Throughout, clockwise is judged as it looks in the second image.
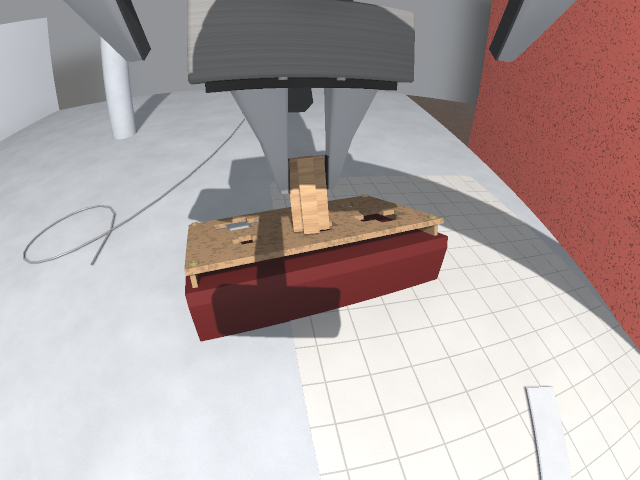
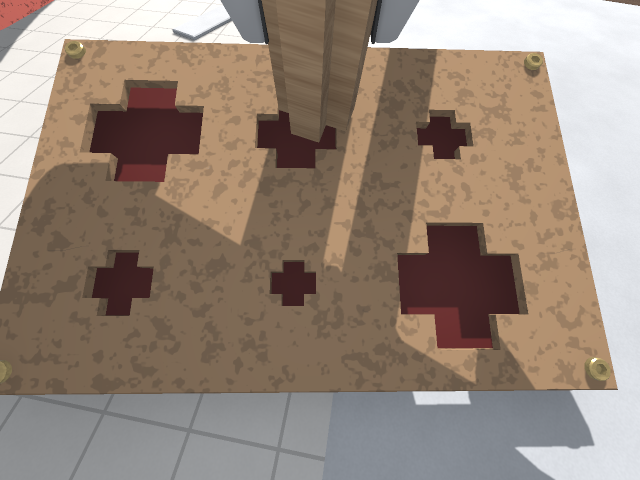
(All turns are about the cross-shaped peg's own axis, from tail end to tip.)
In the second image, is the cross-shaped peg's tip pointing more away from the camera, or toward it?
Away

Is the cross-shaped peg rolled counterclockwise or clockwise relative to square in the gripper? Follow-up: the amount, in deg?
Clockwise, 19 degrees
